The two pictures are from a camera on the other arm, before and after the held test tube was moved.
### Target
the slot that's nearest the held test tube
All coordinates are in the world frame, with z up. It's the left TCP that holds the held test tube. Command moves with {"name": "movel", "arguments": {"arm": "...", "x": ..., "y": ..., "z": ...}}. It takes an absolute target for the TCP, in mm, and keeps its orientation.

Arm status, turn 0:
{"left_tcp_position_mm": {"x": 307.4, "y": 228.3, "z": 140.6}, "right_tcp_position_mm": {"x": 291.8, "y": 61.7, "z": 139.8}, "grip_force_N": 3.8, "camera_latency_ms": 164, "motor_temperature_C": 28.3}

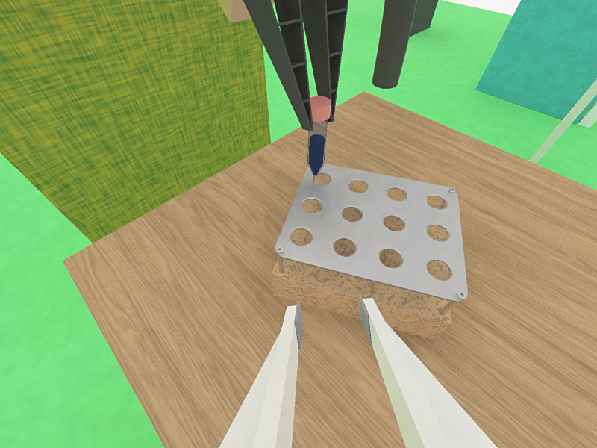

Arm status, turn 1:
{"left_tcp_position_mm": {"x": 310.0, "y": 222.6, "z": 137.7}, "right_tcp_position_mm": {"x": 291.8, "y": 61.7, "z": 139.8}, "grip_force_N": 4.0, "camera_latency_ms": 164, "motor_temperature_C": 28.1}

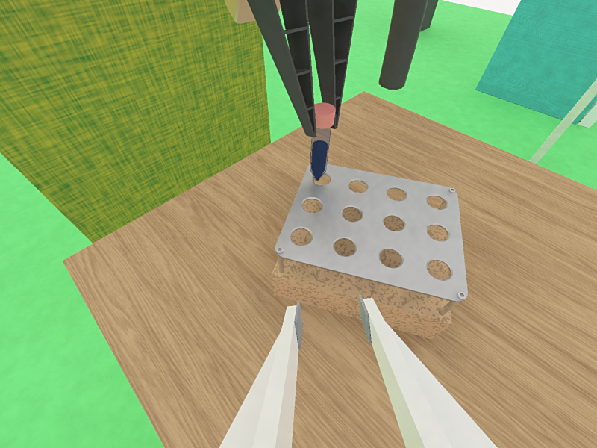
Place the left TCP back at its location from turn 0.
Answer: {"name": "movel", "arguments": {"arm": "left", "x": 307.4, "y": 228.3, "z": 140.6}}
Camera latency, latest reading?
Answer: 164 ms
